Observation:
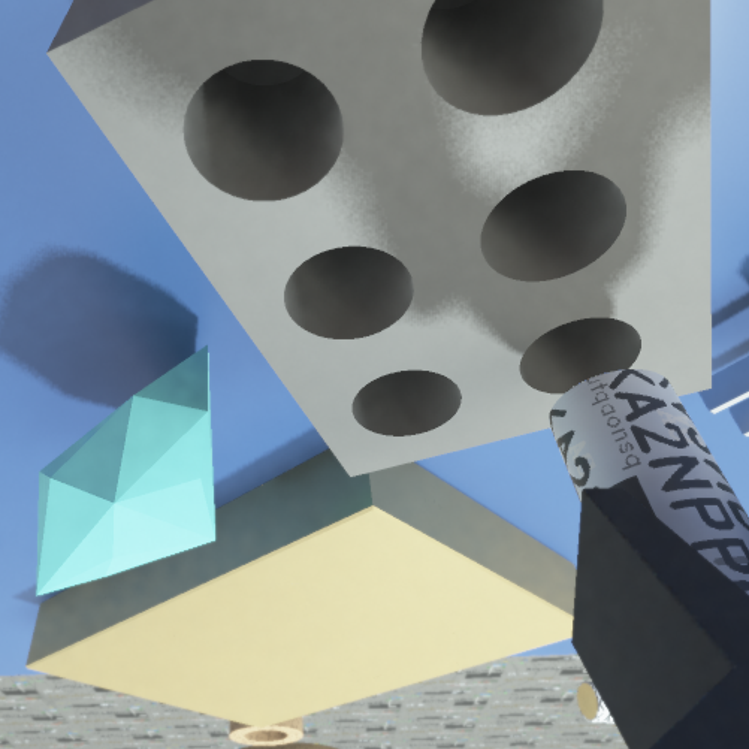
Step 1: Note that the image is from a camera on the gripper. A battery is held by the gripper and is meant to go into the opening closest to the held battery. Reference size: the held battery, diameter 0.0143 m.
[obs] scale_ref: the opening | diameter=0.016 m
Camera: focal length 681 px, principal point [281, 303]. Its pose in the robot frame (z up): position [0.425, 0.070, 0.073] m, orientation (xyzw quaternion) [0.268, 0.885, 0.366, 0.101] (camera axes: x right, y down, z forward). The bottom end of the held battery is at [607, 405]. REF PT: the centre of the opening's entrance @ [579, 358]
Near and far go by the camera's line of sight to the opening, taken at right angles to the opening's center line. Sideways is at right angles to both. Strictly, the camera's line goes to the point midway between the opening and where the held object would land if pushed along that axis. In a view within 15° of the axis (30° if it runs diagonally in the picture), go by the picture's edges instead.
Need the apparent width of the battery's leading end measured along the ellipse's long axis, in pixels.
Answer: 127

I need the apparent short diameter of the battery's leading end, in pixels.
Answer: 64

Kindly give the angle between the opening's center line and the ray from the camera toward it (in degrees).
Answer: 54

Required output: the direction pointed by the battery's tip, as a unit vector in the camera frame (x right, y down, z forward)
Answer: [-0.05, -0.70, 0.71]

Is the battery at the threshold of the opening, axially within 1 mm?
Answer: No

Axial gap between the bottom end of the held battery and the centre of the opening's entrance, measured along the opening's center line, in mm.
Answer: 11.0 mm

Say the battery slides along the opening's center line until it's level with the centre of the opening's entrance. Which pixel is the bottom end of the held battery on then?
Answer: [578, 337]

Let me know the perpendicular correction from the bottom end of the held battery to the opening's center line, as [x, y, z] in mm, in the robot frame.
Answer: [1.1, 4.3, 0.0]

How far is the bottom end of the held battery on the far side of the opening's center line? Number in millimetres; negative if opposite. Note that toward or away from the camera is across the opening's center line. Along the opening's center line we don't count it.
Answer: -4.4

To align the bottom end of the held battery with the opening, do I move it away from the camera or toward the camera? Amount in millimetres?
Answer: 4.4 mm away

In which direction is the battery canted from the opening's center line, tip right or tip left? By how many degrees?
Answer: 2 degrees left

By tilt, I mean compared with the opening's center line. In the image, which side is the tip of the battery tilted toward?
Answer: Left

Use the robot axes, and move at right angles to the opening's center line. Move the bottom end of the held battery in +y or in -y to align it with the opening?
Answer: +y

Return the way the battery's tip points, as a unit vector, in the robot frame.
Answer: [0.03, -0.02, -1.00]

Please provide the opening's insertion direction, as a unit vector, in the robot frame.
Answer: [0.00, 0.00, -1.00]

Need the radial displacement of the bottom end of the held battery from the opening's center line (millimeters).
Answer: 4.5
